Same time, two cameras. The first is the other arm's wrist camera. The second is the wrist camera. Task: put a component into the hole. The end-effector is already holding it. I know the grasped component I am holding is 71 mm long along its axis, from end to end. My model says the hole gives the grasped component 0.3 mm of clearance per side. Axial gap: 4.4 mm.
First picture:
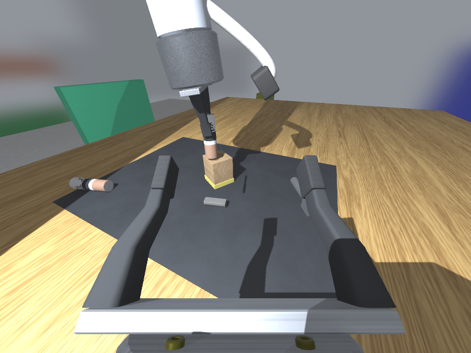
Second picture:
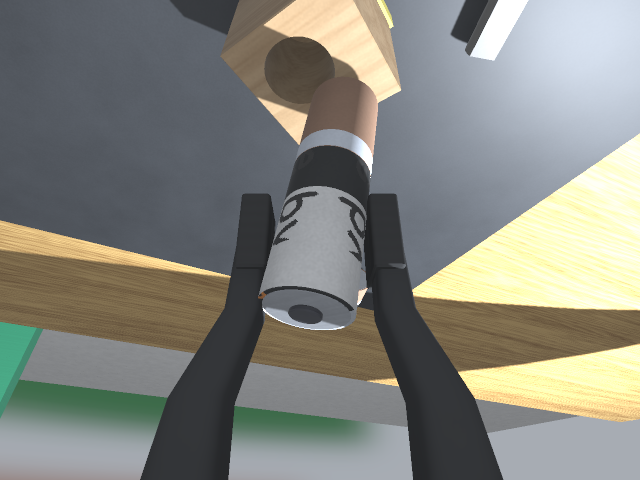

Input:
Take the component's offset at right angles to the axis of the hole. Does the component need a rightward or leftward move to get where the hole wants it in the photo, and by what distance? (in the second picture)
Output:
Leftward, 14.2 mm

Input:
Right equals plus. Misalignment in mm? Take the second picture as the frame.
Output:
14.2 mm

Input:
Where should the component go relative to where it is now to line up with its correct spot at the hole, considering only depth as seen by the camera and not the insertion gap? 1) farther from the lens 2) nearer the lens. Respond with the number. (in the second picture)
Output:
2

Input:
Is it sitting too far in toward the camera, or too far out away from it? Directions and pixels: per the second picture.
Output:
Too far out away from it

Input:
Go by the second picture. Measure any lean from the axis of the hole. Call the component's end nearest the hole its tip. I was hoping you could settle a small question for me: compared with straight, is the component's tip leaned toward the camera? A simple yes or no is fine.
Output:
Yes

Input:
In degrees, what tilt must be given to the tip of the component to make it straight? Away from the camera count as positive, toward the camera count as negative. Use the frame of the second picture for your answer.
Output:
+2°
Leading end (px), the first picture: [211, 156]
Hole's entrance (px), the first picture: [217, 155]
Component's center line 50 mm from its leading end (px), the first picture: [208, 127]
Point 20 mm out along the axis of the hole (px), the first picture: [217, 145]
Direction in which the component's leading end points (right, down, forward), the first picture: [0.04, 0.89, 0.45]
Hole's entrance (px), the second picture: [299, 72]
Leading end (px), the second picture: [344, 106]
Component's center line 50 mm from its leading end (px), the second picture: [320, 235]
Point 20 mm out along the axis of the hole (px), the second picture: [295, 112]
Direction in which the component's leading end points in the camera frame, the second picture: [0.16, -0.82, 0.56]
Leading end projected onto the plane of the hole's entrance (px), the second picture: [344, 98]
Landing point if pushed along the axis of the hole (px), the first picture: [212, 159]
